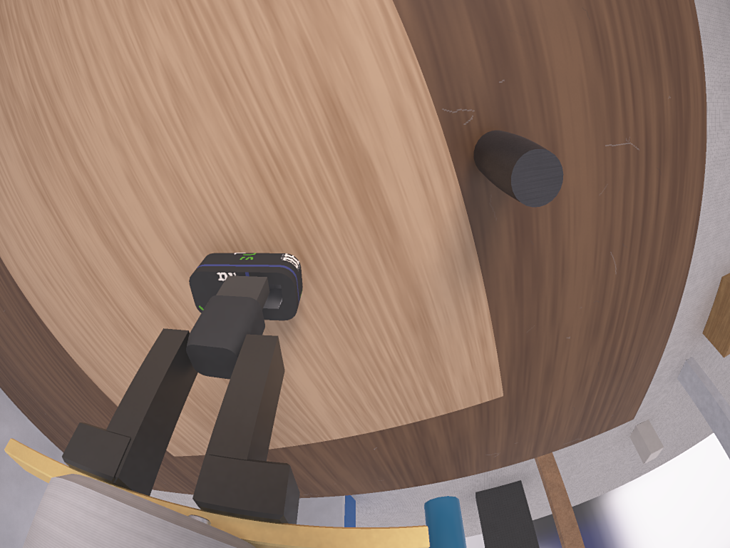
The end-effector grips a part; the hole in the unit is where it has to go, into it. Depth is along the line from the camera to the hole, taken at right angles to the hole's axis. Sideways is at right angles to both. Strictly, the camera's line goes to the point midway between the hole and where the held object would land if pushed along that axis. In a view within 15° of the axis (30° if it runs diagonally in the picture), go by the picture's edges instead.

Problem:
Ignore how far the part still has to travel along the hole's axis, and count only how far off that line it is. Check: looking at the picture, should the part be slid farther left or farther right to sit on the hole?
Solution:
Farther right

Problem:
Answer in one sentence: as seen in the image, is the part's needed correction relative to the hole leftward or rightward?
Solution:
Its needed correction is rightward.

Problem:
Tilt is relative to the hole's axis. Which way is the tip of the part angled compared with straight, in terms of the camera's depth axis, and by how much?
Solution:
Toward the camera, 3.4°

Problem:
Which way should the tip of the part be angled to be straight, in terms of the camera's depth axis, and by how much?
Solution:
Away from the camera, 3.4°

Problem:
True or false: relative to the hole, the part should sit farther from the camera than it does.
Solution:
True

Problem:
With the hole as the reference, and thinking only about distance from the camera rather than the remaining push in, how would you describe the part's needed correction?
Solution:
Further from the camera
